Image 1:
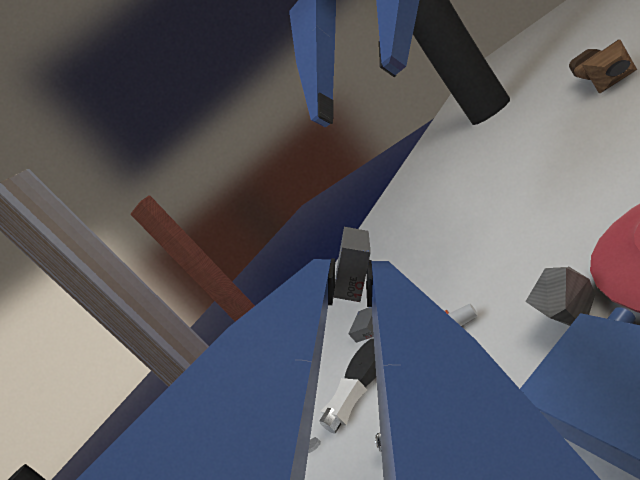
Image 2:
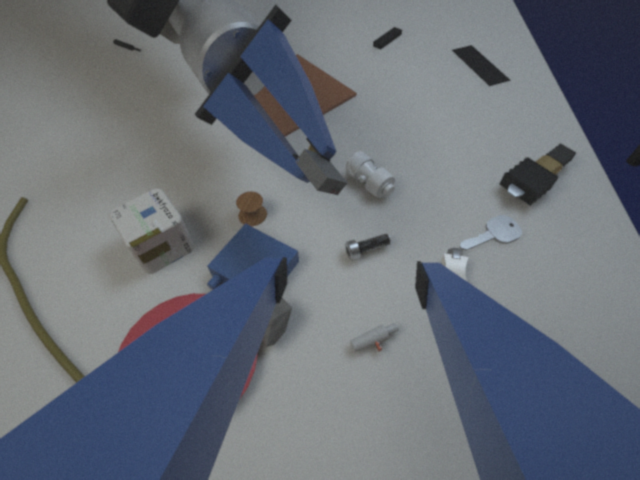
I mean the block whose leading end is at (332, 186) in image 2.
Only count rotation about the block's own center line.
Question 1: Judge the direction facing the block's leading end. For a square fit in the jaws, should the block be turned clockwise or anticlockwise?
Clockwise
